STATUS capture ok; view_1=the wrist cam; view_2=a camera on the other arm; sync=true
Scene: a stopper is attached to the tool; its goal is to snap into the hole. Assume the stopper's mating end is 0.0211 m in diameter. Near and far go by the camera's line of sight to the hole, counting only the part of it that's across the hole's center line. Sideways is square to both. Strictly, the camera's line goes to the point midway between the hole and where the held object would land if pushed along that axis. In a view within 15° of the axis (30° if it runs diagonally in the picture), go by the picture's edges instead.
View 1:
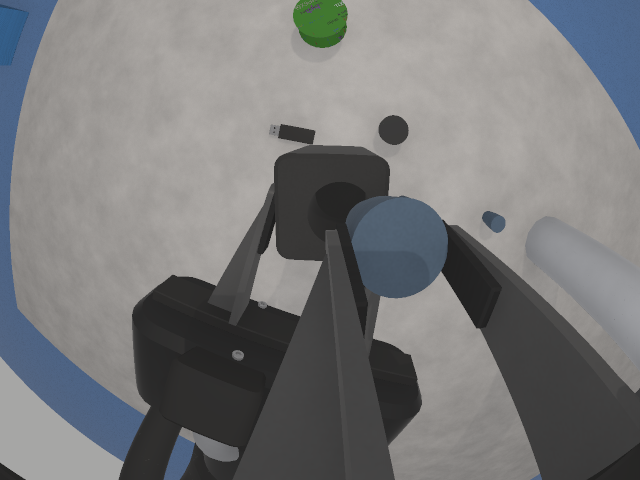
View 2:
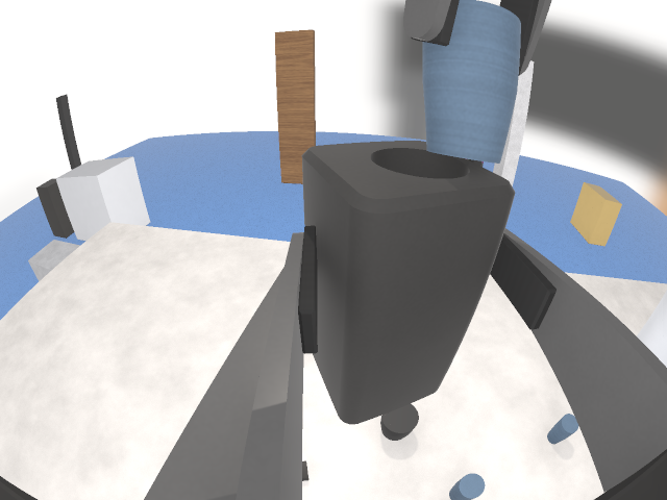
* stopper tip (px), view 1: (371, 225)
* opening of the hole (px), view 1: (340, 214)
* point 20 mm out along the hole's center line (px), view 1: (340, 236)
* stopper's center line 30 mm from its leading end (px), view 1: (399, 247)
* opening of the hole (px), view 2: (420, 161)
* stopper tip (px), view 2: (463, 156)
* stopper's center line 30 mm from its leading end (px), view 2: (471, 27)
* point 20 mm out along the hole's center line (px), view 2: (428, 67)
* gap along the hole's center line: 2 mm
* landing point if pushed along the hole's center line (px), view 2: (462, 163)
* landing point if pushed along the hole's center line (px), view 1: (370, 224)
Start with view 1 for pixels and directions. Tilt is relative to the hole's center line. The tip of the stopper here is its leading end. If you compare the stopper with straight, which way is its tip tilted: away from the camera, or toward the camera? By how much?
Away from the camera, 7 degrees
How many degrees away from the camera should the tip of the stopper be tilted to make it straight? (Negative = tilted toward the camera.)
-7°
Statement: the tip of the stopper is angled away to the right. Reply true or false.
false
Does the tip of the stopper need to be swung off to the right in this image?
Yes.
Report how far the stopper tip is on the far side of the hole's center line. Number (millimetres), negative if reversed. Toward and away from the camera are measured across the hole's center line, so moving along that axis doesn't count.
5
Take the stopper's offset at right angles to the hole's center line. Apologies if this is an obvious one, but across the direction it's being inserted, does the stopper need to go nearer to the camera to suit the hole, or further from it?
nearer
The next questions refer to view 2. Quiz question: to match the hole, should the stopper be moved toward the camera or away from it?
Toward it
